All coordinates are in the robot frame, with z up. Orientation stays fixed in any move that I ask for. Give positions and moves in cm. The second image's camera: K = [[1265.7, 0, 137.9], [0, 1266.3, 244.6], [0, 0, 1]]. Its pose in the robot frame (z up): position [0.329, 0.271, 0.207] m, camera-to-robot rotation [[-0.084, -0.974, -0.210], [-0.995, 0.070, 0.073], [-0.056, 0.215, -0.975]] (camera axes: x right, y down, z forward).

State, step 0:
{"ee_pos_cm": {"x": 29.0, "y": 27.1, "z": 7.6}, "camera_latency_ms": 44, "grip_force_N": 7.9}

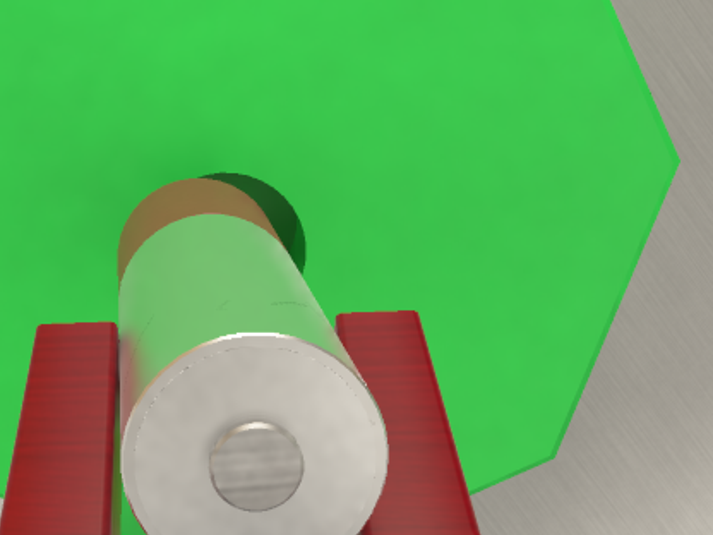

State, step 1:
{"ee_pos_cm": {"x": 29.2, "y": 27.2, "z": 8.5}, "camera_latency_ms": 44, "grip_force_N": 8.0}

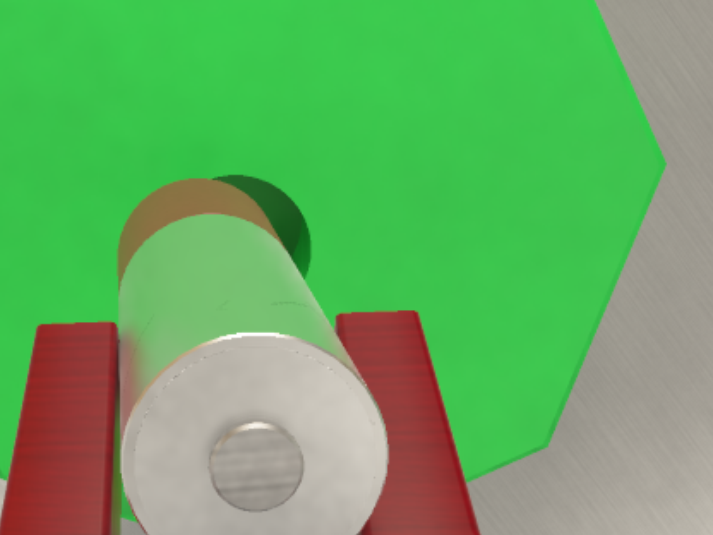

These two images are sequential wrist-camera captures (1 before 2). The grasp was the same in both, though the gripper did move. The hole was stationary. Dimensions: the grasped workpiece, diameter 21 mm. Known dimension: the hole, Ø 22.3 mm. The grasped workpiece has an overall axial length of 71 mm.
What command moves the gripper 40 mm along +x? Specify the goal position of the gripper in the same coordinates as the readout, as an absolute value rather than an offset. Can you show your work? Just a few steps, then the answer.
Now at {"x": 29.2, "y": 27.2, "z": 8.5}
Move by {"x": 4.0, "y": 0.0, "z": 0.0}
x: 29.2 + 4.0 = 33.2
y: 27.2 + 0.0 = 27.2
z: 8.5 + 0.0 = 8.5
Final answer: {"x": 33.2, "y": 27.2, "z": 8.5}
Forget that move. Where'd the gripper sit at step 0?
{"x": 29.0, "y": 27.1, "z": 7.6}
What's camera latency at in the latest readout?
44 ms
